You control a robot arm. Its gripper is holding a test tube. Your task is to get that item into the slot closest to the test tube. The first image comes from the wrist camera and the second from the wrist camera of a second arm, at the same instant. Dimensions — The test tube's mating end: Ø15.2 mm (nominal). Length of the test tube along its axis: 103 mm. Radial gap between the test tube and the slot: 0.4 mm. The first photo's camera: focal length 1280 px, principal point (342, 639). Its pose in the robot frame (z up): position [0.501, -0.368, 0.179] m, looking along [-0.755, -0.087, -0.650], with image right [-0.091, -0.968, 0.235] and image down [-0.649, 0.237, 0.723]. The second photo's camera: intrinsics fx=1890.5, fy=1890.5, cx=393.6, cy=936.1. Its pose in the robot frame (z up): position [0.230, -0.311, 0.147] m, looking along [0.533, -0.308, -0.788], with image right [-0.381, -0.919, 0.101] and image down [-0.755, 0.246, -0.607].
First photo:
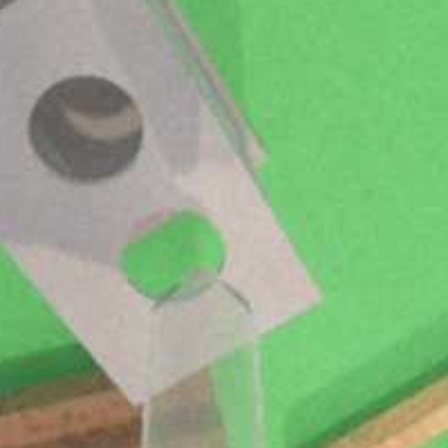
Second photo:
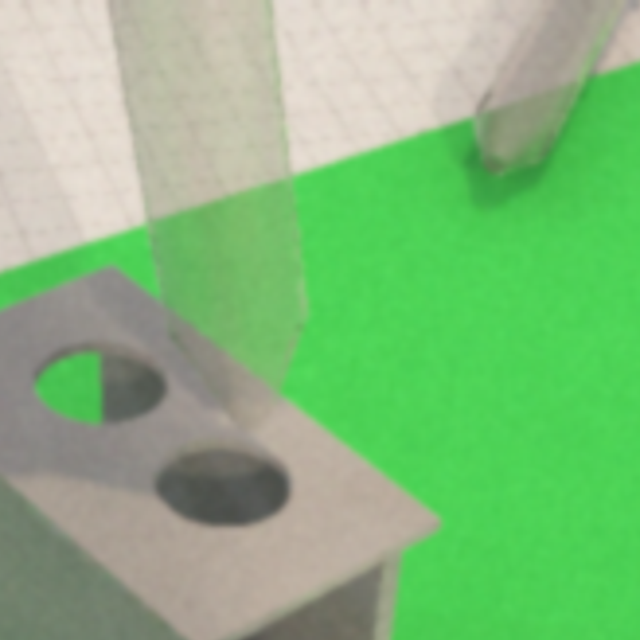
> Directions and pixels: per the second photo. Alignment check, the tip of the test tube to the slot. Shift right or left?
left
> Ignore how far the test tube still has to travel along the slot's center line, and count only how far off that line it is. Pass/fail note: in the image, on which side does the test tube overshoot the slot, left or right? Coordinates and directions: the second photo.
Right
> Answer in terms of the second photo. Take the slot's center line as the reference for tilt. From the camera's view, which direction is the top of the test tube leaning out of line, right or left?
Left
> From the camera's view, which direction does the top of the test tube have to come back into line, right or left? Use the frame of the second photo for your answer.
Right
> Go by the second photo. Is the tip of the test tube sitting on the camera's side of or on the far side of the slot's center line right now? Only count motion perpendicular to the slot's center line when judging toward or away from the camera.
far side
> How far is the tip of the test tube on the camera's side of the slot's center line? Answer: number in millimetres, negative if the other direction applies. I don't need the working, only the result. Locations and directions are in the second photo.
-1.6
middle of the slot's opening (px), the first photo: (173, 256)
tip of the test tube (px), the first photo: (202, 276)
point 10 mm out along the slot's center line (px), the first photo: (183, 293)
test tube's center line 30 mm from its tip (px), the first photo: (203, 396)
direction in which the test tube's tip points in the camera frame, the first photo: [-0.08, -0.72, 0.69]
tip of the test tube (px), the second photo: (251, 420)
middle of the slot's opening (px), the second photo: (223, 482)
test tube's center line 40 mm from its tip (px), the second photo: (201, 81)
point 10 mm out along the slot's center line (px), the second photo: (226, 410)
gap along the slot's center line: 7.6 mm
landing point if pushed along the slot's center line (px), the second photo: (249, 474)
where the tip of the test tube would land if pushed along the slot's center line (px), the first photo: (194, 249)
